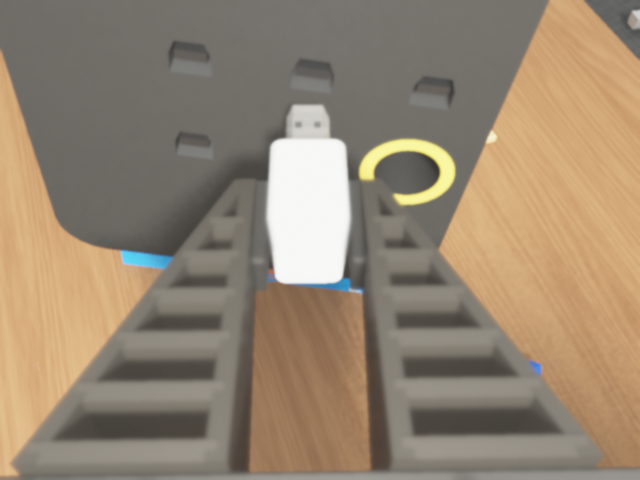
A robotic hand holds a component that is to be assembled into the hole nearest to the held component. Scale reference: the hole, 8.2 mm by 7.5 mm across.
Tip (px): [307, 119]
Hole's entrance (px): [312, 75]
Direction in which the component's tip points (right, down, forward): [-0.02, -0.76, 0.65]
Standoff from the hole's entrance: 7.5 mm
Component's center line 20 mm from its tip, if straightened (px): [298, 198]
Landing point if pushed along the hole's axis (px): [310, 93]
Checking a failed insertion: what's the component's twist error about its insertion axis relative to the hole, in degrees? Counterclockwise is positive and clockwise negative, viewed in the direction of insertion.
6°
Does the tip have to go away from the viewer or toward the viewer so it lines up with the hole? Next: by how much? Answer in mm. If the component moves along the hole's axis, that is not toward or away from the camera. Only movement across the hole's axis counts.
4.6 mm toward
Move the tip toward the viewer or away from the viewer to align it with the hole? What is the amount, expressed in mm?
4.6 mm toward
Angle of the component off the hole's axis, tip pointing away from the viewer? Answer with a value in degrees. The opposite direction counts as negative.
4
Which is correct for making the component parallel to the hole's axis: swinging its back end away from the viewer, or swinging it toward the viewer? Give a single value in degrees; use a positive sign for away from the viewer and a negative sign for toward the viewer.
4
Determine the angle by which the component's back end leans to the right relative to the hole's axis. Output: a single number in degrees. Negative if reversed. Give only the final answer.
5
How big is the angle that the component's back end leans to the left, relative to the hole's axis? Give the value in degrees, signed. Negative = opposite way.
-5
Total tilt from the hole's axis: 6 degrees
